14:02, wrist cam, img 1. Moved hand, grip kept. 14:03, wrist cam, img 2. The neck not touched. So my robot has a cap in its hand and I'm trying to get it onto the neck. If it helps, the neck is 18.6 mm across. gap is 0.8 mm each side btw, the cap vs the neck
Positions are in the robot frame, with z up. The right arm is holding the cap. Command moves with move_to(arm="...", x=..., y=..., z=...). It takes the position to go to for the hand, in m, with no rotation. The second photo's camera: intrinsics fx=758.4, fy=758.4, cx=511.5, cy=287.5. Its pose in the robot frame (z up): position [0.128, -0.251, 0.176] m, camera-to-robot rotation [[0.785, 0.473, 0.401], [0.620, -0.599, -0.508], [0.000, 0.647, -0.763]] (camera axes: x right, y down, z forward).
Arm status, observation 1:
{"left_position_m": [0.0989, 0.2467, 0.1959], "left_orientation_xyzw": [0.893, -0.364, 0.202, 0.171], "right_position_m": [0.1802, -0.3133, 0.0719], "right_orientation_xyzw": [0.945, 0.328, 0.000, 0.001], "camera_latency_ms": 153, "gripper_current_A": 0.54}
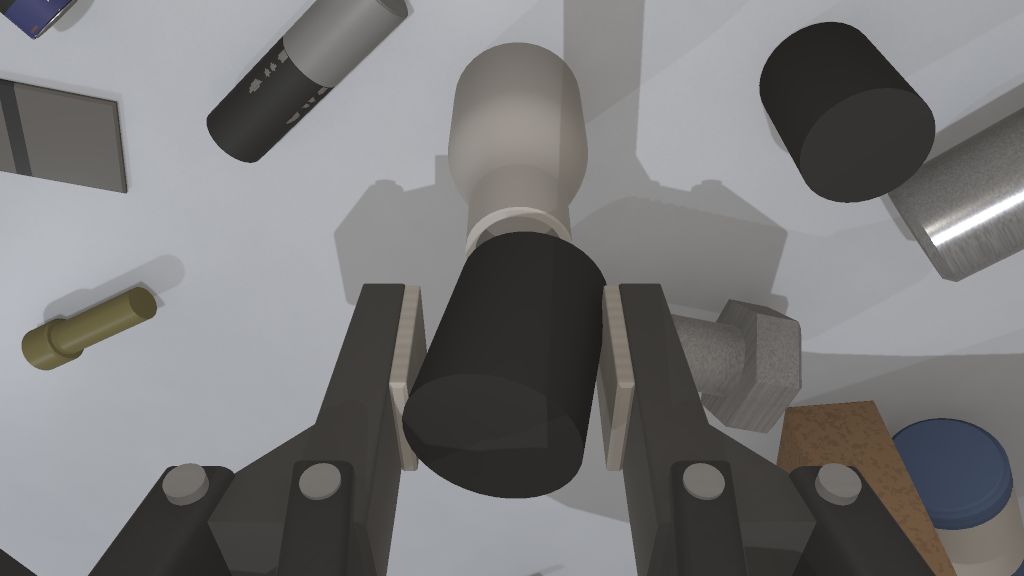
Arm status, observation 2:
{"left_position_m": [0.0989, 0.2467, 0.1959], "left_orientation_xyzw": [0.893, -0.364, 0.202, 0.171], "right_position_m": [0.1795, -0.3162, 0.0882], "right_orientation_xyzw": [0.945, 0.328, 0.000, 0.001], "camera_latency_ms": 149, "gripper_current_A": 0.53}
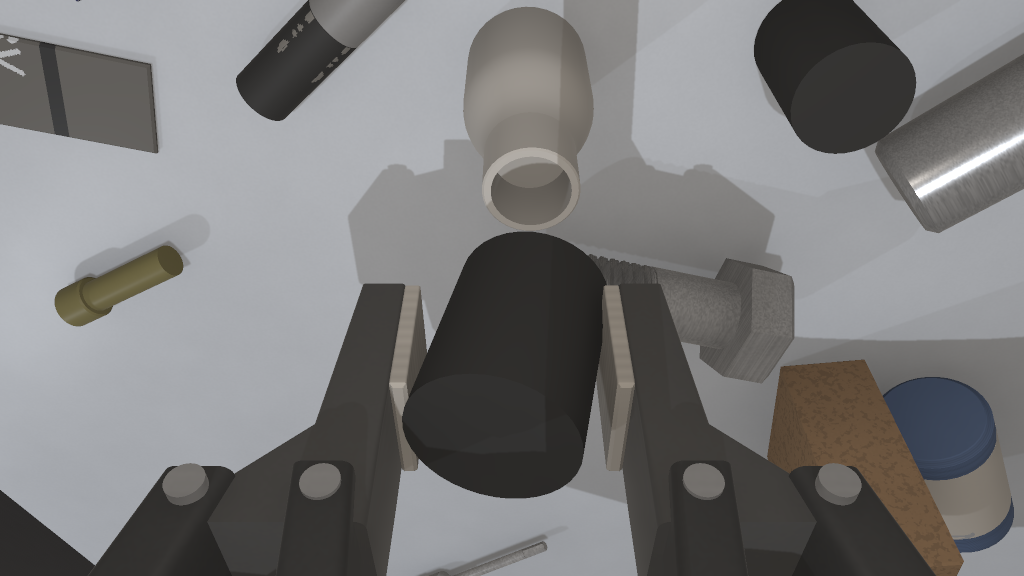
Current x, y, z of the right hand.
[0.1795, -0.3162, 0.0882]

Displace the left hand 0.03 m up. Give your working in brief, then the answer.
Now at [0.0989, 0.2467, 0.1959]
Move by [0.0000, 0.0000, 0.0300]
x: 0.0989 + 0.0000 = 0.0989
y: 0.2467 + 0.0000 = 0.2467
z: 0.1959 + 0.0300 = 0.2259
Answer: move_to(arm="left", x=0.0989, y=0.2467, z=0.2259)
